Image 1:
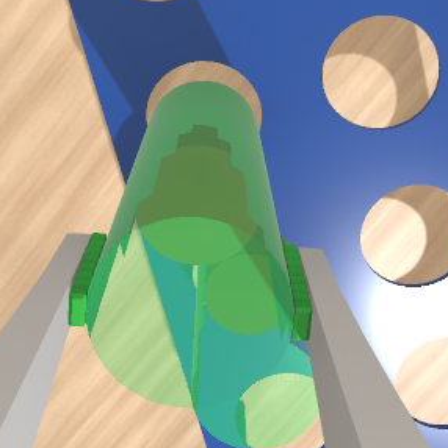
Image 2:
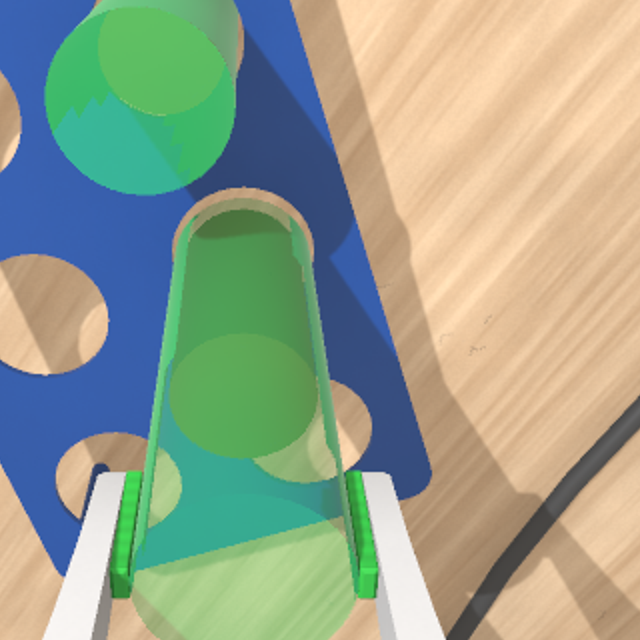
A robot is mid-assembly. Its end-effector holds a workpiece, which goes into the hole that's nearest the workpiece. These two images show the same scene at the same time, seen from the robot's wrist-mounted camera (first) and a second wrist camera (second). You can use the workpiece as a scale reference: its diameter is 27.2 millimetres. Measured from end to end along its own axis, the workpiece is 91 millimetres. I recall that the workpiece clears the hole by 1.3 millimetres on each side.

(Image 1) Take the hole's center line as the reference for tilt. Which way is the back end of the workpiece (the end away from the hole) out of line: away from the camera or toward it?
Toward it

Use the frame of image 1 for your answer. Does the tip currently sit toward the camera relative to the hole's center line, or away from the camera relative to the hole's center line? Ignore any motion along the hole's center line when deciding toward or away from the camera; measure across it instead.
away

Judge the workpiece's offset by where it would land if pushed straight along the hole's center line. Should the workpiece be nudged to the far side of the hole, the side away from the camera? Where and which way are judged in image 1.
No

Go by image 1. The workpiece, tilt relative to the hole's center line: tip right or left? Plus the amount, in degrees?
0 degrees

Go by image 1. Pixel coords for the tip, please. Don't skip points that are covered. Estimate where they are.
(203, 133)

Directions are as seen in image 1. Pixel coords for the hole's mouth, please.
(203, 117)

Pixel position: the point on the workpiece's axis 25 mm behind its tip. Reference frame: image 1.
(200, 163)

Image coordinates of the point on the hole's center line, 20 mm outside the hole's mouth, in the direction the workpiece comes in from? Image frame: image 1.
(202, 142)

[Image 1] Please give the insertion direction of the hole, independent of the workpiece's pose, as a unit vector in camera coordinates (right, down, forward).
[0.01, -0.24, 0.97]

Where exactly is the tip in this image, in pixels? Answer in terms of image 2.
(242, 259)

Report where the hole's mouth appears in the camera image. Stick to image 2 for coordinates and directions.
(243, 255)

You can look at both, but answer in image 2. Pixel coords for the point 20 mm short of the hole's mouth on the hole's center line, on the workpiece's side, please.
(242, 295)

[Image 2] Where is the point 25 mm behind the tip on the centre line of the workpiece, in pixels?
(242, 318)

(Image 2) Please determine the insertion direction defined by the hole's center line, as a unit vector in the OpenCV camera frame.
[0.00, -0.42, 0.91]

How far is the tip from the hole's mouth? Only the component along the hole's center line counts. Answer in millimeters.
6.9 mm

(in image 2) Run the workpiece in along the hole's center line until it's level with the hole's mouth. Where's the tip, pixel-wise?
(242, 246)

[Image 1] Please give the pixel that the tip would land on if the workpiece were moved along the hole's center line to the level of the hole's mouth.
(203, 125)

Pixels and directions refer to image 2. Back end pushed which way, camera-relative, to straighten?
Toward the camera.
